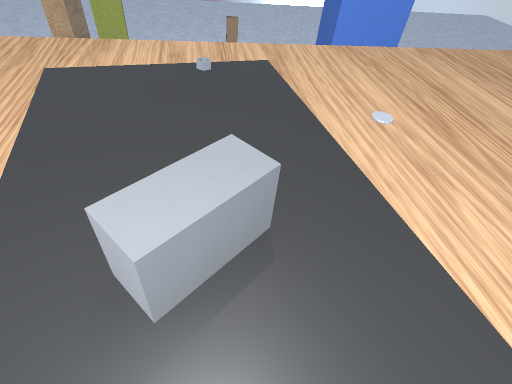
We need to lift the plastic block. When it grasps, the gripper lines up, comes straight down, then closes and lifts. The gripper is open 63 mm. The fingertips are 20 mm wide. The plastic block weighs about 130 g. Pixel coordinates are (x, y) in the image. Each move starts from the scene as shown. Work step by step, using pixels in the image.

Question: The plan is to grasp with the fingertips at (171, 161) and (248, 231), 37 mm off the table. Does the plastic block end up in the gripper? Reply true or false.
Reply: Way in: clear.
The fingers overlap it by 12 mm from their tips.
Width at the pads: 36 mm
Once gripped, the pads press on it head-on.
Weight: about 130 g
Center of mass: (196, 219), 8 mm horizontally from the middle of where it's gripped
The pads can hold that.
Answer: true

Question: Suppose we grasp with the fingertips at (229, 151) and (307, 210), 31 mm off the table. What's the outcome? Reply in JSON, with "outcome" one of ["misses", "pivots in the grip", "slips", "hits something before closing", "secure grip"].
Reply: Way in: clear.
The fingers overlap it by 19 mm from their tips.
Width at the pads: 35 mm
Once gripped, the pads press on it head-on.
Weight: about 130 g
Center of mass: (196, 219), 40 mm horizontally from the middle of where it's gripped
The pads can hold that.
Answer: {"outcome": "secure grip"}

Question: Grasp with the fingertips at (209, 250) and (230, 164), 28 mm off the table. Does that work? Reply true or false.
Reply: Way in: a finger hits the plastic block at (188, 218).
Answer: false

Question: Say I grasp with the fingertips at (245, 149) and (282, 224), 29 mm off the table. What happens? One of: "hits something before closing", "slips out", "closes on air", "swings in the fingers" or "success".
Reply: Way in: clear.
The fingers overlap it by 20 mm from their tips.
They meet a corner or a slope.
That's too steep for friction to hold.
Answer: slips out

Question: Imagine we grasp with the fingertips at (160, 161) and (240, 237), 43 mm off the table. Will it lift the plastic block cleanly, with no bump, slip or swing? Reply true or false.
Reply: Way in: clear.
The fingers overlap it by 7 mm from their tips.
Width at the pads: 36 mm
Once gripped, the pads press on it head-on.
Weight: about 130 g
Center of mass: (196, 219), 0 mm horizontally from the middle of where it's gripped
The pads can hold that.
Answer: true

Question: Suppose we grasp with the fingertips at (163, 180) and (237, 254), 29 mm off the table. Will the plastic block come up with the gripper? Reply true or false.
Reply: Way in: clear.
The fingers overlap it by 20 mm from their tips.
Width at the pads: 36 mm
Once gripped, the pads press on it about 5° from head-on.
Weight: about 130 g
Center of mass: (196, 219), 1 mm horizontally from the middle of where it's gripped
The pads can hold that.
Answer: true

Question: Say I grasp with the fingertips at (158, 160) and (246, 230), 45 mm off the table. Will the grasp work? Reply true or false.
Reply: Way in: clear.
The fingers overlap it by 5 mm from their tips.
Width at the pads: 35 mm
Once gripped, the pads press on it head-on.
Weight: about 130 g
Center of mass: (196, 219), 1 mm horizontally from the middle of where it's gripped
The pads can hold that.
Answer: true

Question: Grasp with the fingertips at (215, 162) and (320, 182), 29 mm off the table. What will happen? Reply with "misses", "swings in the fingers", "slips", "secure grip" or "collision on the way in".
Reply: Way in: clear.
The fingers overlap it by 20 mm from their tips.
They meet a corner or a slope.
That's too steep for friction to hold.
Answer: slips
